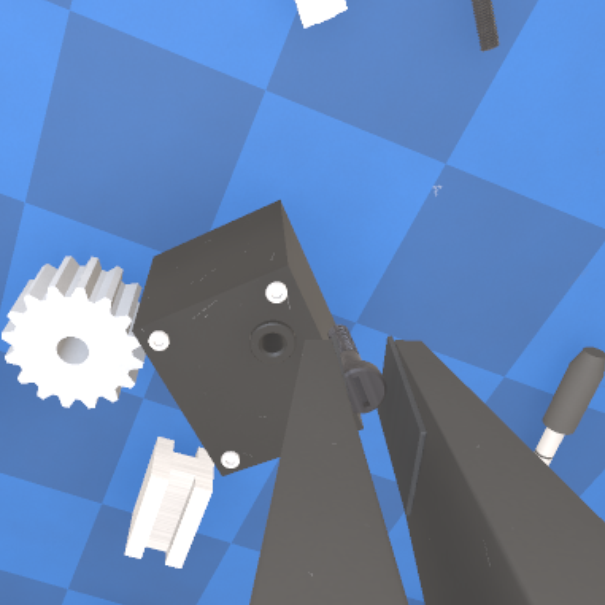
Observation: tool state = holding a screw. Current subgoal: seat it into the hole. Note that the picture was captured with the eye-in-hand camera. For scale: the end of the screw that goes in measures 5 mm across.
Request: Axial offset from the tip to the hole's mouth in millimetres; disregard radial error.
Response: 17 mm

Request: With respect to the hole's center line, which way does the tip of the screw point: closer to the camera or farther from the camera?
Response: Farther

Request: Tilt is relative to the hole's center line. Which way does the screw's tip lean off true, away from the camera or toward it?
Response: Away

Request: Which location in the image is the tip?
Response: (338, 333)

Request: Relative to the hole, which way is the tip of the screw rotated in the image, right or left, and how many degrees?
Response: Left, 2.0 degrees

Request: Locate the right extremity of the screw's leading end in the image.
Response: (348, 332)

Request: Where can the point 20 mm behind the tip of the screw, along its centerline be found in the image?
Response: (350, 365)

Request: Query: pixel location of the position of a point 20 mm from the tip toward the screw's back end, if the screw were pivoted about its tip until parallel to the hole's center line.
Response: (349, 381)

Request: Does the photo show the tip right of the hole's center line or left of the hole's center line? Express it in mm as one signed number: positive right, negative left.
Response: 16

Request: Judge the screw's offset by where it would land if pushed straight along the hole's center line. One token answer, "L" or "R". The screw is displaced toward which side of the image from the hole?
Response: R

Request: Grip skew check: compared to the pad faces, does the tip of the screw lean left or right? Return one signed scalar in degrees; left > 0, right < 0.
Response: 0.1

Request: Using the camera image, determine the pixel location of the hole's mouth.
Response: (272, 344)

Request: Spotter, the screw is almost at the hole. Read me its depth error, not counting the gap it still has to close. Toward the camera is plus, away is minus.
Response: +11 mm

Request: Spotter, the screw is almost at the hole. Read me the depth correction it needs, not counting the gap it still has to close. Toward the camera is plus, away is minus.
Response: -11 mm
